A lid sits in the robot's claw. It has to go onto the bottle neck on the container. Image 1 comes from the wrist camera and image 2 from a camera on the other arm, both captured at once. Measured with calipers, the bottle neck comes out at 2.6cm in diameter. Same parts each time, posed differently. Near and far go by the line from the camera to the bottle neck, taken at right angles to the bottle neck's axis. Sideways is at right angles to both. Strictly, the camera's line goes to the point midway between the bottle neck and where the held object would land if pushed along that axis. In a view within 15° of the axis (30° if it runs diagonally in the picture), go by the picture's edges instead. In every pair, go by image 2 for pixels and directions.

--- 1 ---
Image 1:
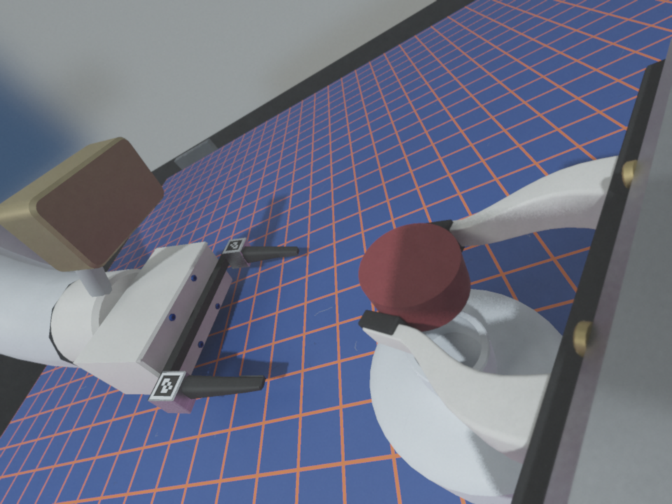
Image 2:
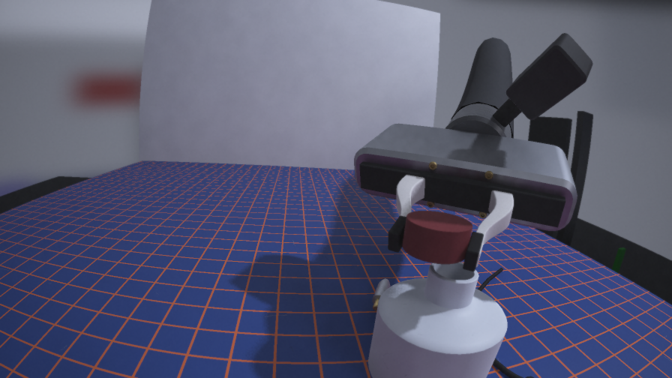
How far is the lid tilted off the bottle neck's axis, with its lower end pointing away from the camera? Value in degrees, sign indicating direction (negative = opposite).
0

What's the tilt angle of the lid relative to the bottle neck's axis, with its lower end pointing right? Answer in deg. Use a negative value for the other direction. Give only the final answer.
0

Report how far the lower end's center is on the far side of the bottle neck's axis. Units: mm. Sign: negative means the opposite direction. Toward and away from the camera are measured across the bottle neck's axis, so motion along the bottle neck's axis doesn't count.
-8.5
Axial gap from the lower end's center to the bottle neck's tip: 11.9 mm

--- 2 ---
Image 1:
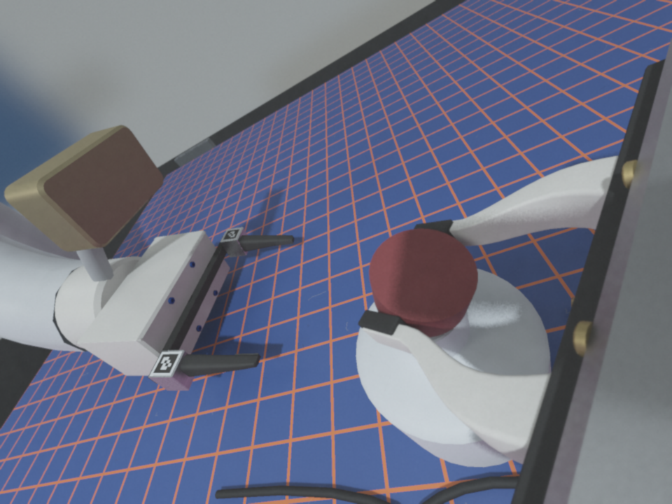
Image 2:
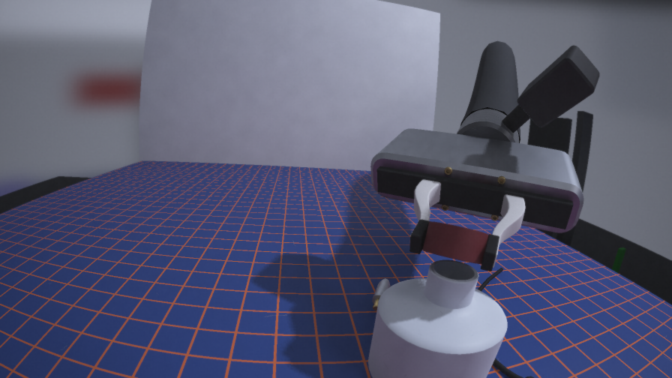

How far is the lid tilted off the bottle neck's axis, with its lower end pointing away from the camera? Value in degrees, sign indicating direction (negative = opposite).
-20

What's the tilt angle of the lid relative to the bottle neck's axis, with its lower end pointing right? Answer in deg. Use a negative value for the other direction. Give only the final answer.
-2

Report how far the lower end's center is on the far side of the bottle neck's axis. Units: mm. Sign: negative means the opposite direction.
+0.4
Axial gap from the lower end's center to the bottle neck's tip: 6.5 mm

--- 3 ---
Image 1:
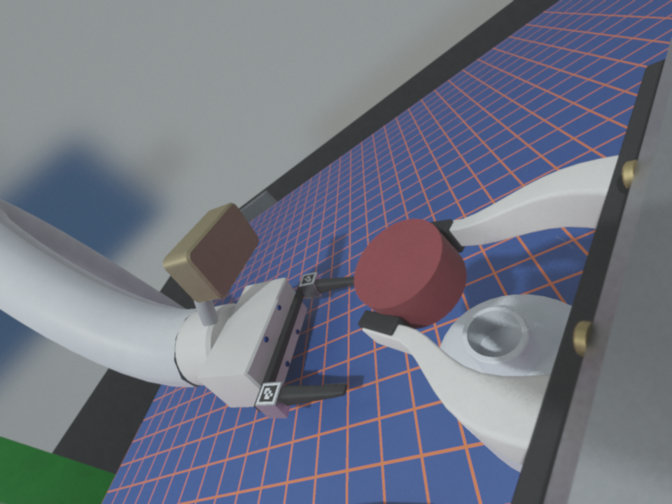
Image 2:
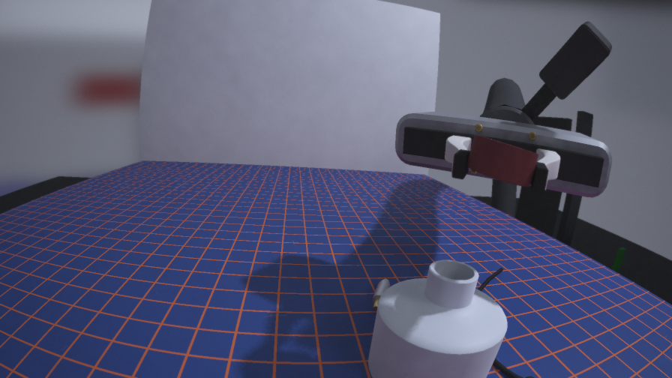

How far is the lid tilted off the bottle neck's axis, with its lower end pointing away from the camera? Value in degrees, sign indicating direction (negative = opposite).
0

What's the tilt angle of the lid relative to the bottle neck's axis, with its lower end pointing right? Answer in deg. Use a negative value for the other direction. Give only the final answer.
-8

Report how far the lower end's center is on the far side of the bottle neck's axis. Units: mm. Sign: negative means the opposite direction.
-1.4
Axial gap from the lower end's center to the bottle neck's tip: 50.2 mm

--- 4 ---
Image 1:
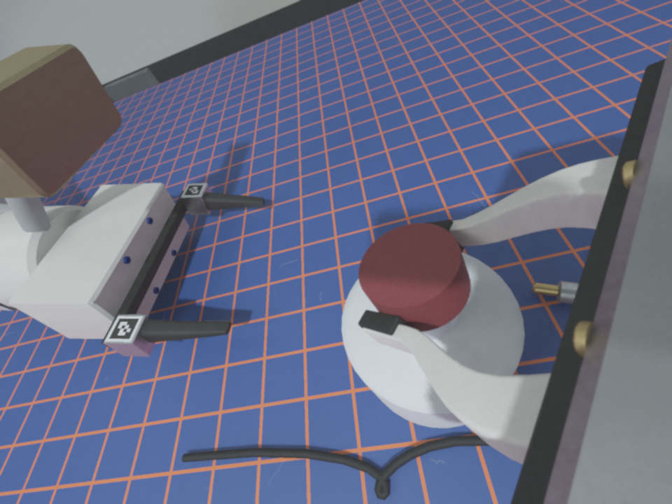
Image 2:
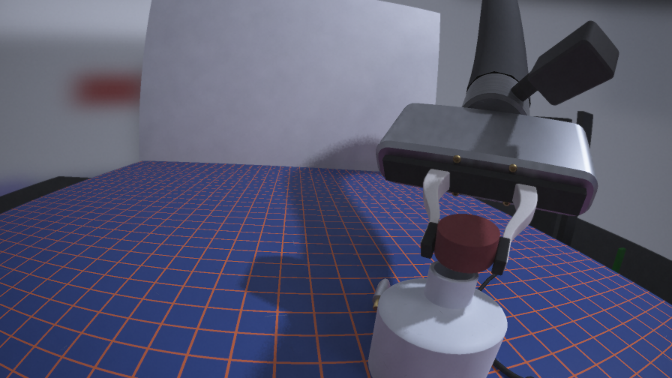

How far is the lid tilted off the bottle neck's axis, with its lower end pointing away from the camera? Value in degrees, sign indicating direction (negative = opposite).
+13

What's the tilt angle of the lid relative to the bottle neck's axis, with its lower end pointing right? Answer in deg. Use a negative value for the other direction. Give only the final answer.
+1

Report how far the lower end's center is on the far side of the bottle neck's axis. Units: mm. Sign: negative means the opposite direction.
+2.1
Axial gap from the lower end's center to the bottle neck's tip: 8.6 mm
